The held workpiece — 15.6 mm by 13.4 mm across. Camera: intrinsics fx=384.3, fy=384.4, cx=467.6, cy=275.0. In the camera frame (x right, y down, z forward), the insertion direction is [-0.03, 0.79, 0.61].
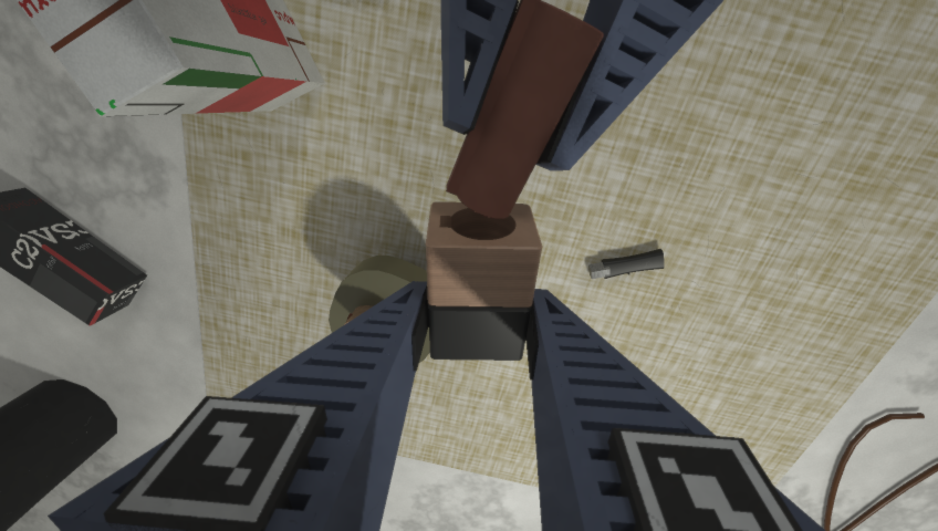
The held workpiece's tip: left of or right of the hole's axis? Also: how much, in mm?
0 mm
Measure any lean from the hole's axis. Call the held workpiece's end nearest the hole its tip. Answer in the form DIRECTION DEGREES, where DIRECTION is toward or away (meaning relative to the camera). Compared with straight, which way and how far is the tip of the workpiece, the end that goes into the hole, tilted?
toward 3
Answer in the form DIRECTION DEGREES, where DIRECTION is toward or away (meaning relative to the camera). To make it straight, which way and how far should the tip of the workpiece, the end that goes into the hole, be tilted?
away 3
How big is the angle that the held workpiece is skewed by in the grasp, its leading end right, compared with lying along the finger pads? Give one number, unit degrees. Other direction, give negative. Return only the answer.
0
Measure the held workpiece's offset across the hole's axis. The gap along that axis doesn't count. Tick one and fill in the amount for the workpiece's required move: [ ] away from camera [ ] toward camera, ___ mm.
Toward camera, 2 mm
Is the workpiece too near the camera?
No
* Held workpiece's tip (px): (482, 202)
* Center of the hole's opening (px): (482, 222)
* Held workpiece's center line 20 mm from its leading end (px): (522, 117)
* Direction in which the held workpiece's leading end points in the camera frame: [-0.38, 0.75, 0.54]
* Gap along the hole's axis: 4 mm
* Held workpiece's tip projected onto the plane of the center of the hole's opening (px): (481, 218)
